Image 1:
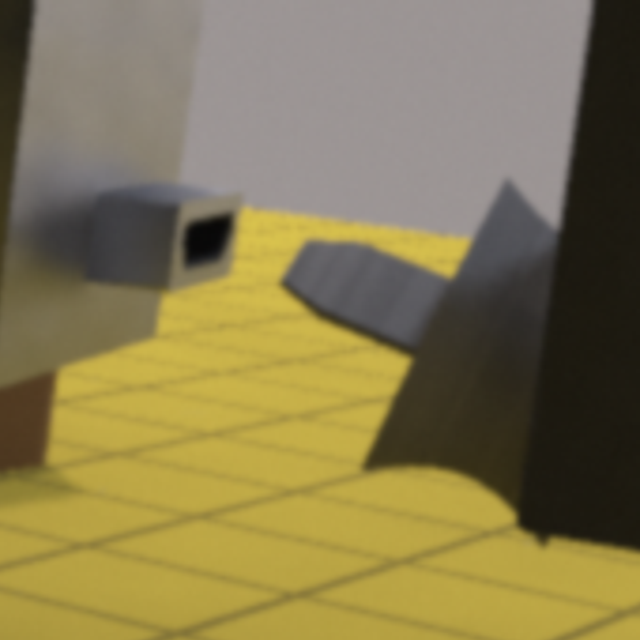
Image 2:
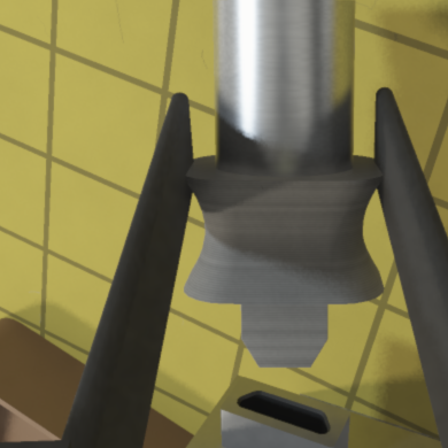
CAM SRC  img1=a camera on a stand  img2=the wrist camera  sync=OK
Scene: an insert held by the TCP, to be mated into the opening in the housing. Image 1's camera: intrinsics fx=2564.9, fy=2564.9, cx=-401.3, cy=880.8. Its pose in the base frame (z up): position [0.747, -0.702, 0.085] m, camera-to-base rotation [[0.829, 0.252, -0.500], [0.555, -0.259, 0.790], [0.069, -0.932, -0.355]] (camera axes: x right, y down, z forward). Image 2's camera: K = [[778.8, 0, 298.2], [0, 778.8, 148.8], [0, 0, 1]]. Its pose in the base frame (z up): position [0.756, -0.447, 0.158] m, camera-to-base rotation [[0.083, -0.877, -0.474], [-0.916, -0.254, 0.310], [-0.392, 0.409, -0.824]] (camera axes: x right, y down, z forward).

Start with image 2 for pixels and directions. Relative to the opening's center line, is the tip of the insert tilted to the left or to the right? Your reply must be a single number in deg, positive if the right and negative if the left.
+1.0
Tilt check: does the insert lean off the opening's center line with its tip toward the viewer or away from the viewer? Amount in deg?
17.6° toward
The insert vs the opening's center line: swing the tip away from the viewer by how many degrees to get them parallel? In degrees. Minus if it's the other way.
+17.6
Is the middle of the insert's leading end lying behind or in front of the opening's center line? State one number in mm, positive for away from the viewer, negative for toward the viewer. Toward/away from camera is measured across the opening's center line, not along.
+1.7
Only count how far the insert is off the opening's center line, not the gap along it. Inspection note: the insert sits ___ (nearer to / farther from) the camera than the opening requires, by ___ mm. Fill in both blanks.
Farther from, 1.7 mm
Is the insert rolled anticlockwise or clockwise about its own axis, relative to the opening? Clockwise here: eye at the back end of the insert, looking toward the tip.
anticlockwise
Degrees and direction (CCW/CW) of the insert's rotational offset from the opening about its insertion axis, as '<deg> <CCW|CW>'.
22.3 CCW
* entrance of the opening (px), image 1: [207, 241]
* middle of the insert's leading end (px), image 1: [291, 264]
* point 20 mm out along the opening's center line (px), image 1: [380, 262]
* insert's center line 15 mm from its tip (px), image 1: [414, 315]
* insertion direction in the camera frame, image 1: [-0.86, -0.23, 0.44]
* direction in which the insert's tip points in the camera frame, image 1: [-0.87, -0.44, 0.22]
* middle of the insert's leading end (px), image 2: [284, 365]
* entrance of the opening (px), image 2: [285, 410]
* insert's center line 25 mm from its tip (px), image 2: [284, 239]
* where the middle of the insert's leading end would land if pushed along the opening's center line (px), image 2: [284, 403]
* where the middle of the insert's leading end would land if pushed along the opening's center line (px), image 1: [207, 253]
